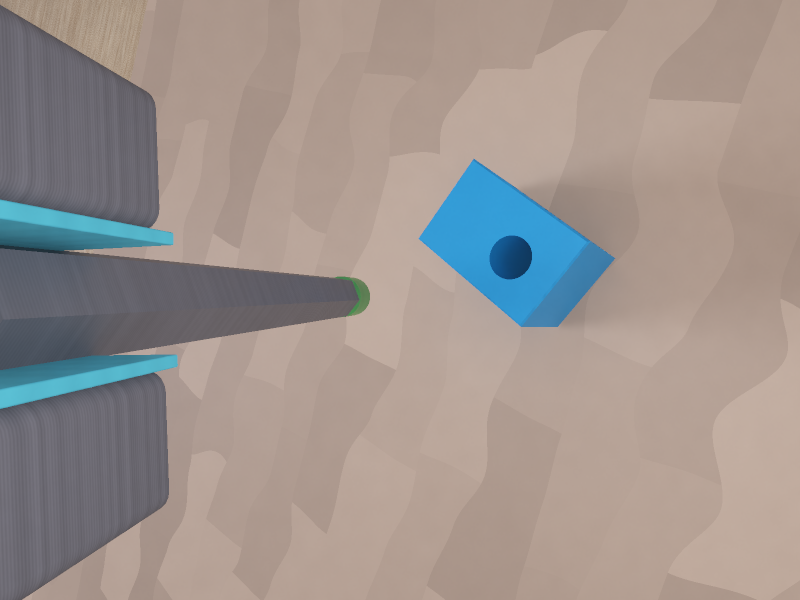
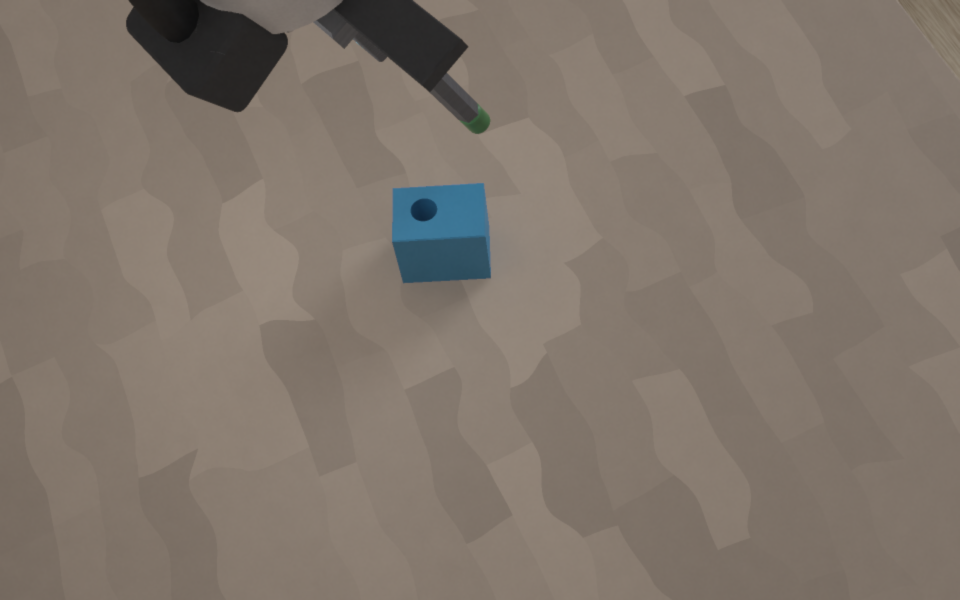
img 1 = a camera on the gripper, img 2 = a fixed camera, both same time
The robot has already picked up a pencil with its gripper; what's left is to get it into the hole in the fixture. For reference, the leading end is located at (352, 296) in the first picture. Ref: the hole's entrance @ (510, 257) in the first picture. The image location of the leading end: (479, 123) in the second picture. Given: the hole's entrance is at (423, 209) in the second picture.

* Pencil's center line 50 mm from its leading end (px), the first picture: (277, 298)
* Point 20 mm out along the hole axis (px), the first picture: (478, 246)
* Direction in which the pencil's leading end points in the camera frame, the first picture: [0.17, -0.01, 0.99]
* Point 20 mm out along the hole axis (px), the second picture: (418, 182)
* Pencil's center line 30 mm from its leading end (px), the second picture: (449, 93)
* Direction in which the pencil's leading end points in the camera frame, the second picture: [0.38, 0.24, 0.89]
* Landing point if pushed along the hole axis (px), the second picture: (481, 140)
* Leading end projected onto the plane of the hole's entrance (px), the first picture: (377, 298)
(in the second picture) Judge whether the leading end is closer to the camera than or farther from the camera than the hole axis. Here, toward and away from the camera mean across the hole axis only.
Farther
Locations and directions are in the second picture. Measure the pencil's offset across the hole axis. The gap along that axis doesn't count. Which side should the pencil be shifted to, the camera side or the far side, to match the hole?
The camera side, 28.9 mm.
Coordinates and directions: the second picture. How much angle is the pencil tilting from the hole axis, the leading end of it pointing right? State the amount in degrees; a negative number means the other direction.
+20
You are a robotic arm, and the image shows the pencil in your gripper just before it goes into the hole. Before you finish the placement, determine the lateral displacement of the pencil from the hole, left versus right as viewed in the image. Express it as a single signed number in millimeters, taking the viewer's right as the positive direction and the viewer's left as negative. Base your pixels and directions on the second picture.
+27.7 mm
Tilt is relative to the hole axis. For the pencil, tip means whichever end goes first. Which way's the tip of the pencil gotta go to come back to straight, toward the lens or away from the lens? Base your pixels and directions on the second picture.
Toward
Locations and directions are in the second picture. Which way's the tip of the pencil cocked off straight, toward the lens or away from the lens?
Away
